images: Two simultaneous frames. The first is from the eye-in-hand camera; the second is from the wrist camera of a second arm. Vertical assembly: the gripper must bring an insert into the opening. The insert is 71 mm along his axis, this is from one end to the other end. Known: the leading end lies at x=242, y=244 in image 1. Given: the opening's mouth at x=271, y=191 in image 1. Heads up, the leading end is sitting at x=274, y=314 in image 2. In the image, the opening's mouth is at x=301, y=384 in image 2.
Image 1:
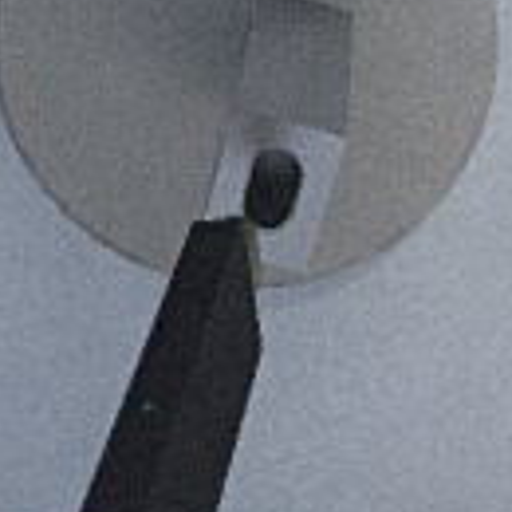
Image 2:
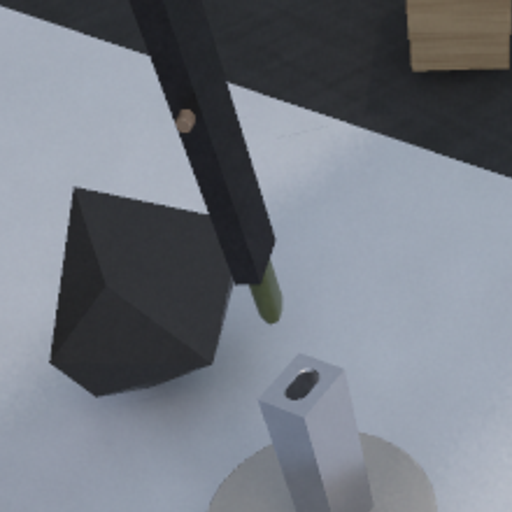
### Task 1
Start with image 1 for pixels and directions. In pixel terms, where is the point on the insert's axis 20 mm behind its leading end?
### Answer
x=200, y=369
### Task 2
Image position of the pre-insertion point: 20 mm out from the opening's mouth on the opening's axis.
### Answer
x=256, y=308
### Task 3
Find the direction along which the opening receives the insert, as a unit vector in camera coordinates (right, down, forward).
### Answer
[0.00, -0.42, 0.91]
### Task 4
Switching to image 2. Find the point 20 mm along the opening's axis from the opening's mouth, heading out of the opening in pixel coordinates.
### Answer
x=264, y=250
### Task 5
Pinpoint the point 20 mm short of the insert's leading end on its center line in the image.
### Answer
x=218, y=150
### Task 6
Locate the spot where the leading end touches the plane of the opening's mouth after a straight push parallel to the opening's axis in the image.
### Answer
x=293, y=380
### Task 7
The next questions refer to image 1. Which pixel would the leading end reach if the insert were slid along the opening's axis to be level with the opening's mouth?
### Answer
x=250, y=185
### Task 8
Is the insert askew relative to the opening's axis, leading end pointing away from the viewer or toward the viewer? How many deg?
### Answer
0°
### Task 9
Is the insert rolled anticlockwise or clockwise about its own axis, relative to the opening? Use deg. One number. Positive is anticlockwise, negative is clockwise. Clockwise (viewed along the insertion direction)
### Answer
24
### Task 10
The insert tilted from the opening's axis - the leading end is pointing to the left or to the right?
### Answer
Right
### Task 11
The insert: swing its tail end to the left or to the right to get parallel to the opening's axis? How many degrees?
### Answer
3° right
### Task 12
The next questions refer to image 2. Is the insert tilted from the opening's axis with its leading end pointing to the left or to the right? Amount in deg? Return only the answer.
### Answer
2° right
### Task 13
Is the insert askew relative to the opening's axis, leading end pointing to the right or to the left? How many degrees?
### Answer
2° right
